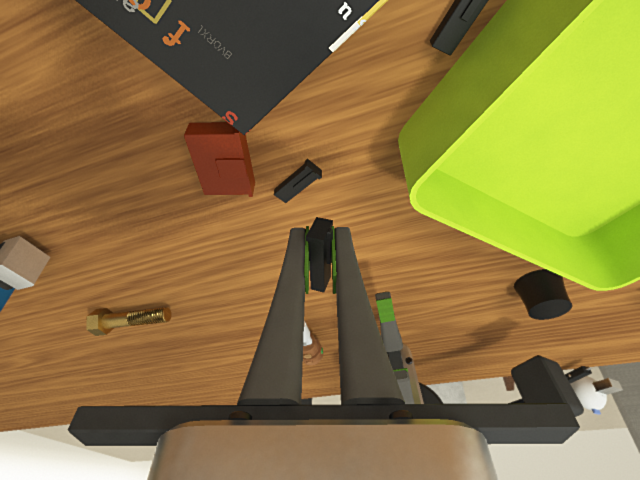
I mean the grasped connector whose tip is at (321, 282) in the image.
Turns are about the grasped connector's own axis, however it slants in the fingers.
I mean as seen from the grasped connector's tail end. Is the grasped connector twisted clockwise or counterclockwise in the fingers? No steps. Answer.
clockwise
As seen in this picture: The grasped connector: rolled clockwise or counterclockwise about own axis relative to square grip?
clockwise
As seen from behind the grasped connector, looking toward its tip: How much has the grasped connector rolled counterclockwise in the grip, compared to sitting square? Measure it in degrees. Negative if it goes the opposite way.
-19
